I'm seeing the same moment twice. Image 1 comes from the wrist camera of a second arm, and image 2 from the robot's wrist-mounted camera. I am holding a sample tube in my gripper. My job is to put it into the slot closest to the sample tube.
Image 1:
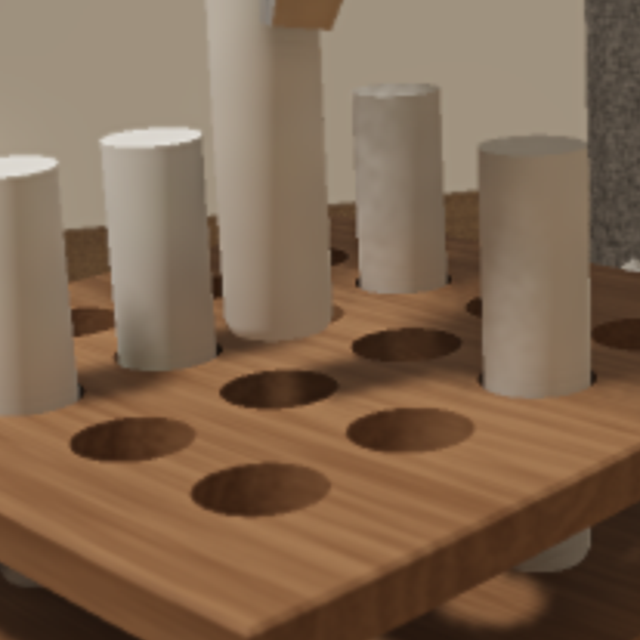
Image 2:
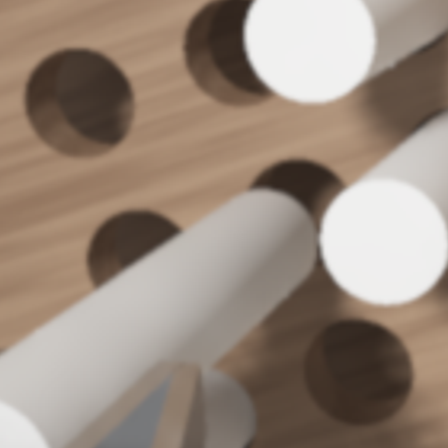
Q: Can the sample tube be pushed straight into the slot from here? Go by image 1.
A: Yes. It's lined up and straight, so push it straight in.
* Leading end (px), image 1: (279, 326)
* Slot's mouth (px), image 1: (278, 388)
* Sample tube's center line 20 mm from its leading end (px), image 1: (266, 91)
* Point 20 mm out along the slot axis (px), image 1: (264, 158)
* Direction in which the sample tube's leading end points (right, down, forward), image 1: [0.03, 0.98, 0.22]
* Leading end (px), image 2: (269, 238)
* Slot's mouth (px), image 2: (299, 213)
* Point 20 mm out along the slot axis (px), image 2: (187, 302)
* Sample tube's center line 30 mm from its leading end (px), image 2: (50, 413)
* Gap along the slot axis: 5.6 mm
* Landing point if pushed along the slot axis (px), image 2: (296, 217)
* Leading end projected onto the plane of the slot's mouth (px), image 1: (283, 389)
